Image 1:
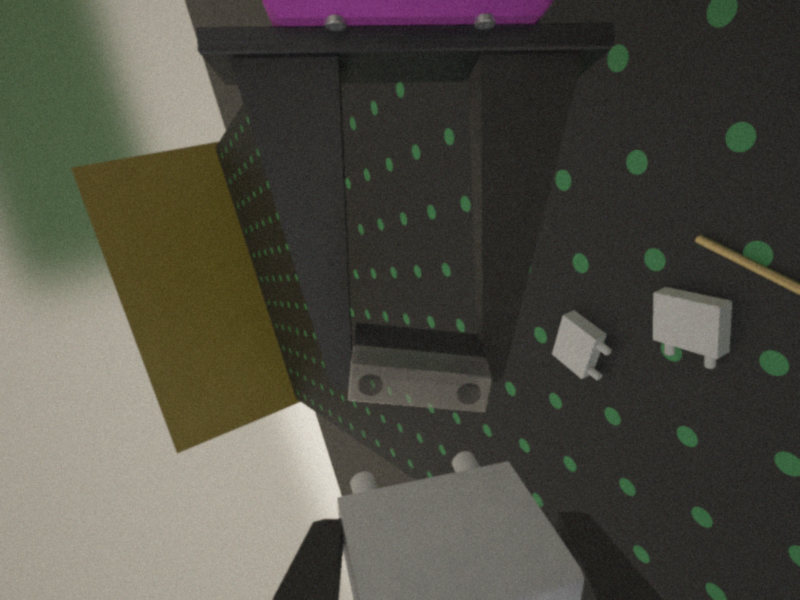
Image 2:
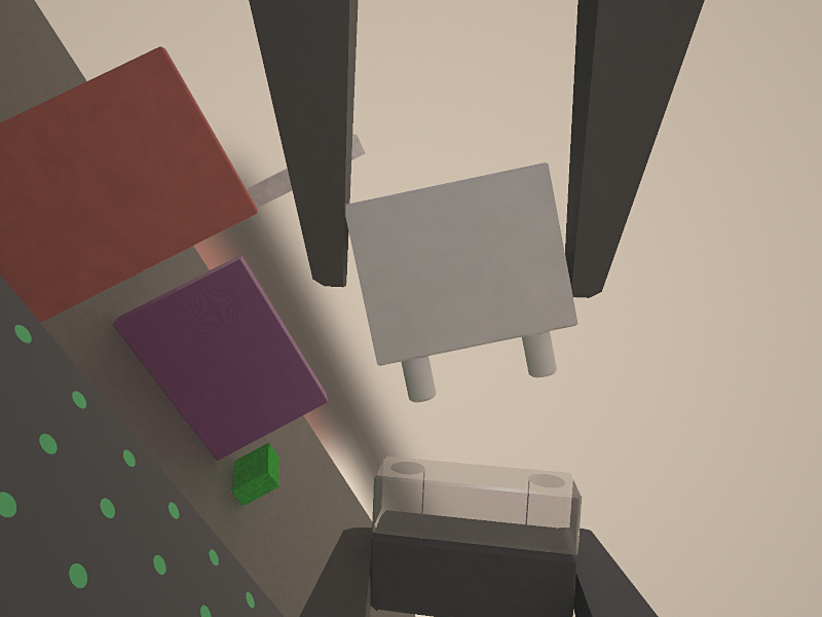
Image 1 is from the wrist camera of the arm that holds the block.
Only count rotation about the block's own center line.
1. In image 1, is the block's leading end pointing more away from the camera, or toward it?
away
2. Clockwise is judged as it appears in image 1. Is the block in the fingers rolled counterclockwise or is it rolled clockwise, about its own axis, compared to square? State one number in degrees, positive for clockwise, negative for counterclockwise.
0
